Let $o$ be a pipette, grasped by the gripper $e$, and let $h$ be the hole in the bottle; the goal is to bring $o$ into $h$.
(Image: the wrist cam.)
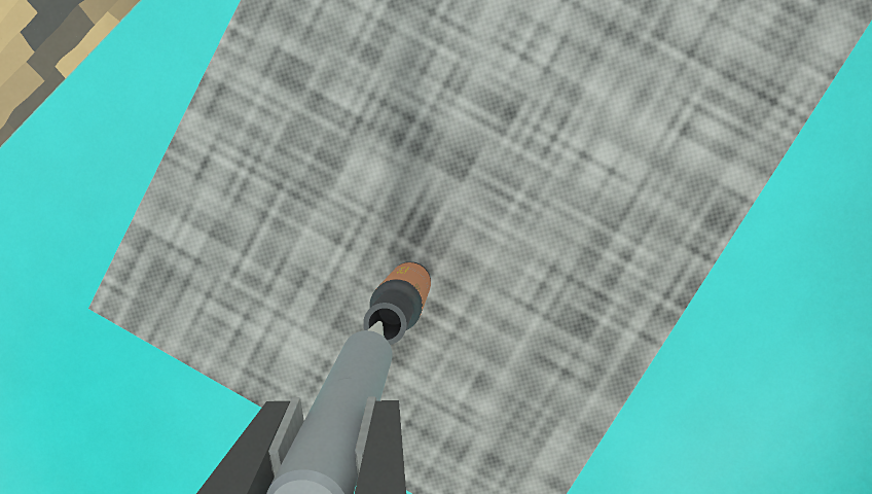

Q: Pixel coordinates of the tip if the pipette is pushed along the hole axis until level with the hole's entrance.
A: (385, 315)
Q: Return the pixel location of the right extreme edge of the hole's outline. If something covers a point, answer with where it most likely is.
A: (401, 324)
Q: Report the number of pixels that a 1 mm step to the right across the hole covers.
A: 3.2
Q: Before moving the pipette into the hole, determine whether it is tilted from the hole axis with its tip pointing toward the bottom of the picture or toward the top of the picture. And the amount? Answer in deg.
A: 7 degrees up
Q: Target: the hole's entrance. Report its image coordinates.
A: (384, 324)
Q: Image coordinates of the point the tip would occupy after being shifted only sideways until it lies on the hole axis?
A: (379, 333)
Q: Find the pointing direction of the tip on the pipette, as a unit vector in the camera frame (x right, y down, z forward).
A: [0.04, -0.22, 0.97]
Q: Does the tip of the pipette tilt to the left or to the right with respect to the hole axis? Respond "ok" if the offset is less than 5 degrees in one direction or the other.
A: ok
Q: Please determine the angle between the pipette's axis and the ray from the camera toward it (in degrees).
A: 23
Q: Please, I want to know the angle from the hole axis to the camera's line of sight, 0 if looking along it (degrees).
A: 16
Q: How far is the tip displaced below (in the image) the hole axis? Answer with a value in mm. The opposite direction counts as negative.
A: -3
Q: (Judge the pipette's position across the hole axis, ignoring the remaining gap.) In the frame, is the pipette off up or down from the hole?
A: up
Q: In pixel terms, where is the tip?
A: (379, 324)
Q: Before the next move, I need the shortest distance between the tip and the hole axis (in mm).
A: 3
